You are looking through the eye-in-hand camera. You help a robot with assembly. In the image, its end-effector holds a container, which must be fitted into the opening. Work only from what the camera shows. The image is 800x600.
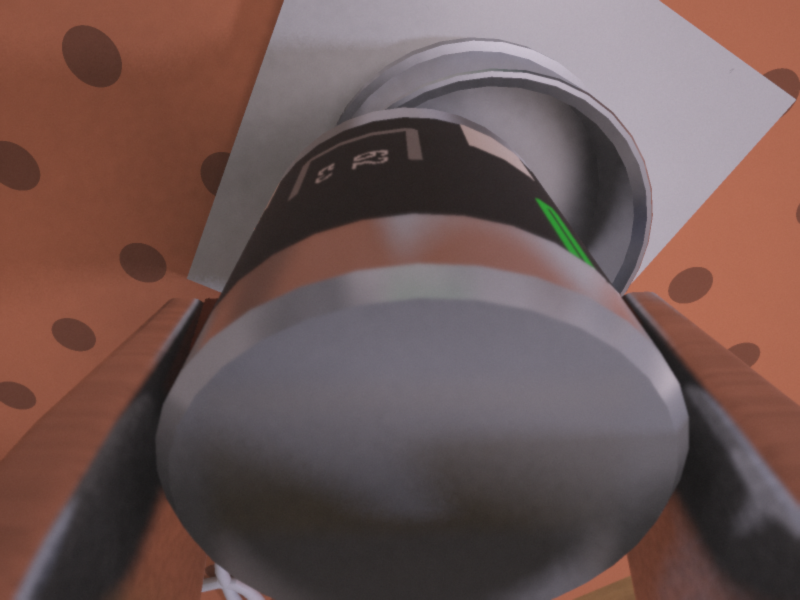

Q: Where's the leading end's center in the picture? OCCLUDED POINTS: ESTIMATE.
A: x=407, y=249
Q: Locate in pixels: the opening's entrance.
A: x=481, y=250
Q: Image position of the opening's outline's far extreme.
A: x=499, y=364
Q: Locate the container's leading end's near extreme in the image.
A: x=375, y=121
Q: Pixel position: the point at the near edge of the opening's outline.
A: x=457, y=93
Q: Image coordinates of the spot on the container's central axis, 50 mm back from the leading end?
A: x=419, y=435
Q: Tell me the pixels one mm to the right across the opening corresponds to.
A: 4.6
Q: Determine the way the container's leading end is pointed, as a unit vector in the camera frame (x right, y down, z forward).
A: [-0.02, -0.54, 0.84]
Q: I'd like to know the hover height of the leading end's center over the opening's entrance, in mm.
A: 6.0 mm
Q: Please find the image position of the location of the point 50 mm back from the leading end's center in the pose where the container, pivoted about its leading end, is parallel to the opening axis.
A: x=419, y=435
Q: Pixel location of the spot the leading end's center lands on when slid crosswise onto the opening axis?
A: x=486, y=263
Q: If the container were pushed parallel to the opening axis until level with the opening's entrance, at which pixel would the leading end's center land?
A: x=406, y=237
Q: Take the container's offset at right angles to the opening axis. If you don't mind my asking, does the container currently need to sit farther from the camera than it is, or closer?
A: farther
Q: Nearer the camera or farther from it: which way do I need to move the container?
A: Farther from it.
